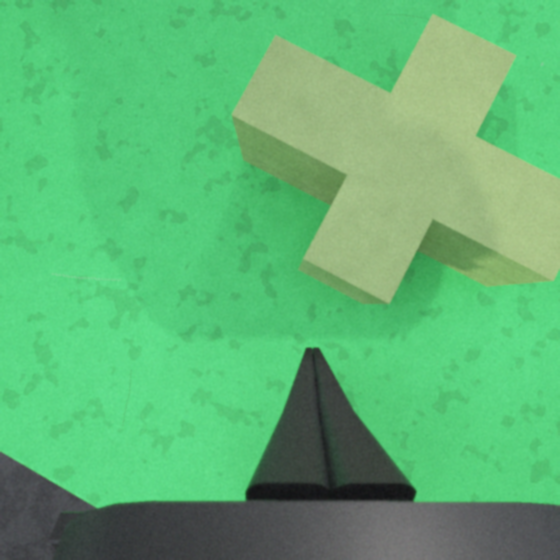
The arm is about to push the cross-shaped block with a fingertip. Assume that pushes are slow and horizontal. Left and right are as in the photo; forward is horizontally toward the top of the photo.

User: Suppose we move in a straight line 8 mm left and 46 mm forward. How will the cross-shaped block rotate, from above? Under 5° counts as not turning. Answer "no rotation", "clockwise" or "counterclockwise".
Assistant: clockwise

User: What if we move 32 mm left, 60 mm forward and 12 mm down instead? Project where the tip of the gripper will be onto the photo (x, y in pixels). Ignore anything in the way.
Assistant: (220, 183)
